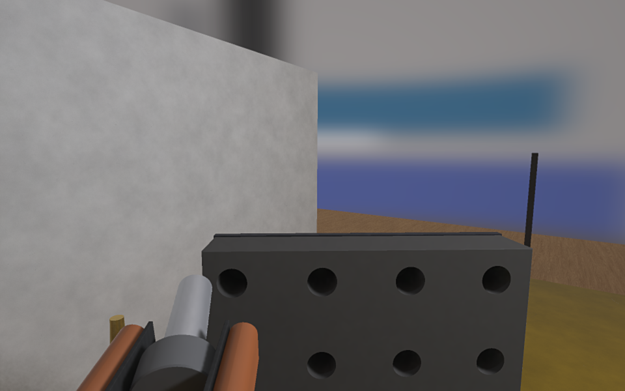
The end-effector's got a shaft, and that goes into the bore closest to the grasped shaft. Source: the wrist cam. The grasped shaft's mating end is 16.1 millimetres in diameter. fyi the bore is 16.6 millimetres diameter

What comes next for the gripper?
Tilt the shaft's rear end 9° left and 12° up in the image, pivoting on its leading end. Shift the shaft 15.7 mm right and 3.5 mm down in the image. Then slide it straight in.
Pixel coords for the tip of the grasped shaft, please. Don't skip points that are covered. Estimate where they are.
[195, 286]
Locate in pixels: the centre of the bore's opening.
[231, 283]
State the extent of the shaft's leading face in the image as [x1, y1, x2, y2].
[183, 275, 208, 296]
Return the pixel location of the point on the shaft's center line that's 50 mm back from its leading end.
[180, 363]
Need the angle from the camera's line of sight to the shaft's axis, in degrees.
34°
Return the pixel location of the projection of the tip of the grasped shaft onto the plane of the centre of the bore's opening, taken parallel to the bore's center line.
[202, 277]
